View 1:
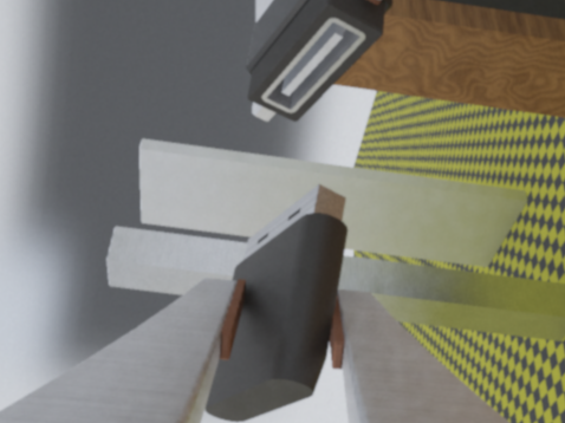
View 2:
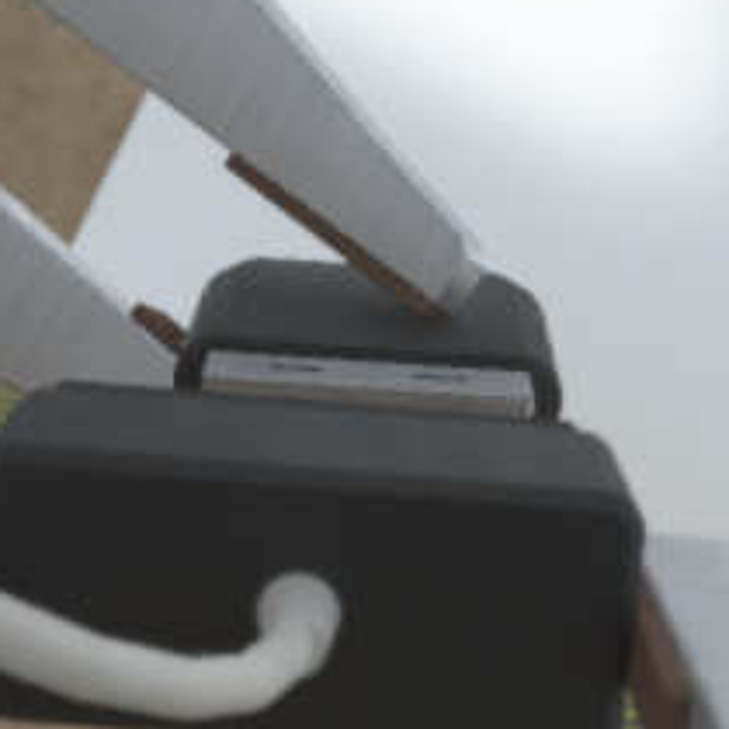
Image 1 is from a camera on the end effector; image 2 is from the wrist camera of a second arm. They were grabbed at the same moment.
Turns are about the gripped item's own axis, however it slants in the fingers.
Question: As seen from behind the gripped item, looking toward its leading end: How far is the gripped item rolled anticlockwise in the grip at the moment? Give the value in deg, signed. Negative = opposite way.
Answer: -29.2

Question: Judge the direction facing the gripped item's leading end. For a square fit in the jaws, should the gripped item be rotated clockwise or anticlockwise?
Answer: Clockwise
